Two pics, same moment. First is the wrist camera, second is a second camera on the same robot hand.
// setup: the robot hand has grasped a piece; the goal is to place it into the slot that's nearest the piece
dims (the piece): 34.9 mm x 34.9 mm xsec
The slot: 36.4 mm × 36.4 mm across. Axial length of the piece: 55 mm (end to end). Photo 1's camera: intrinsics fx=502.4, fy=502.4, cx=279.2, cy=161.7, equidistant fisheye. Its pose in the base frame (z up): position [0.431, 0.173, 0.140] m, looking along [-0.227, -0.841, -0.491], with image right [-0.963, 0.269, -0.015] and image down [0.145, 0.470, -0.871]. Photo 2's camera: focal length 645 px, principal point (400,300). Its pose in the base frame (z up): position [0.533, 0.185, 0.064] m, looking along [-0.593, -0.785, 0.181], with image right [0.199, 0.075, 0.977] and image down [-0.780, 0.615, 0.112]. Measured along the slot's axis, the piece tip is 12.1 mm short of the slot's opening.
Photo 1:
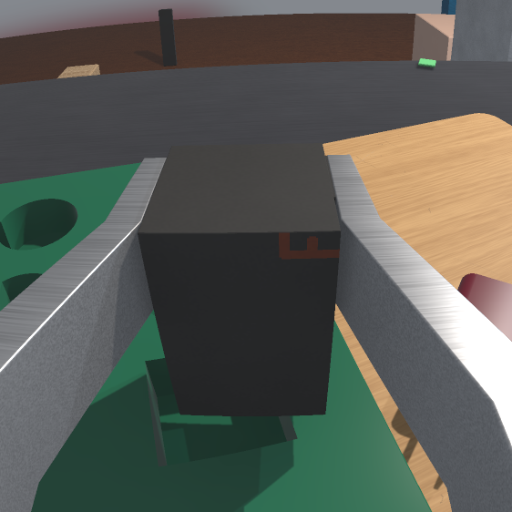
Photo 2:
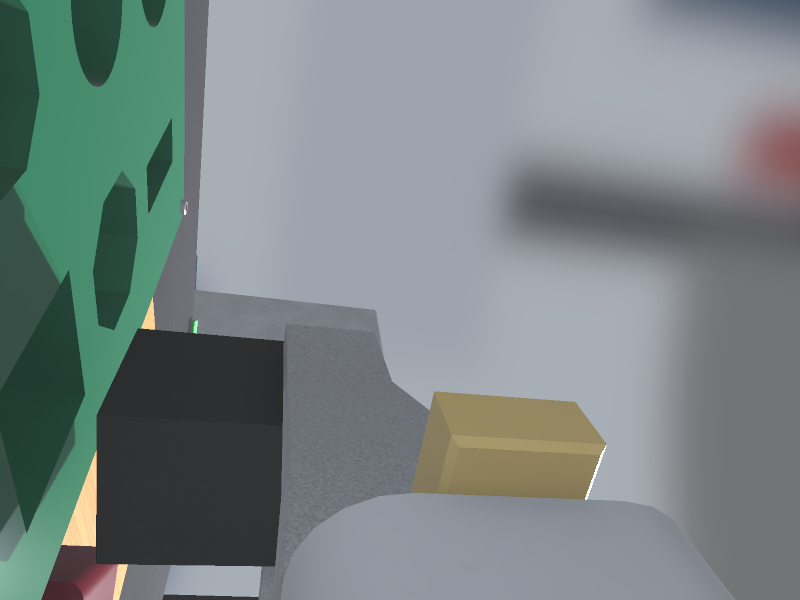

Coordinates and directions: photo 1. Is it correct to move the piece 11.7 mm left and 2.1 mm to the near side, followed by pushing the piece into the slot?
No. Roll the piece 15 deg counterclockwise, as seen from its back end. Then make that move, and push it straight in.
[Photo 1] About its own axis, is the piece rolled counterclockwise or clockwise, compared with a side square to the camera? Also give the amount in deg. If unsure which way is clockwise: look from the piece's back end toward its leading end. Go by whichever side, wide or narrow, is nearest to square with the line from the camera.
4 deg clockwise
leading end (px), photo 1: (253,362)
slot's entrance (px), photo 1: (215,399)
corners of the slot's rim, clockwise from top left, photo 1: (144,361), (262,339), (297,438), (158,466)
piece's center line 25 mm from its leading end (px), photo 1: (249,293)
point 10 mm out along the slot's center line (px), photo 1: (211,378)
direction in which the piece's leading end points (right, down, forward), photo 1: [0.01, 0.89, 0.46]
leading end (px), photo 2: (118,438)
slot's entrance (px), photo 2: (48,398)
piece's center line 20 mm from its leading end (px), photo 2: (215,443)
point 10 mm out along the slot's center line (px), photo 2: (102,402)
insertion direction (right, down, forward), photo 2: [-0.98, -0.11, -0.18]
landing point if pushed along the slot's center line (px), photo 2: (57,434)
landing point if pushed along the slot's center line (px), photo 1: (256,388)
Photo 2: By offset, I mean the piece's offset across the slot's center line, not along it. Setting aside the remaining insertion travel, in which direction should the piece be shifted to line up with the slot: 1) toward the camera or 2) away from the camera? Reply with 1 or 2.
1
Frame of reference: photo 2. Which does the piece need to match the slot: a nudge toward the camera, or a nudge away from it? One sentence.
It needs a nudge toward the camera.
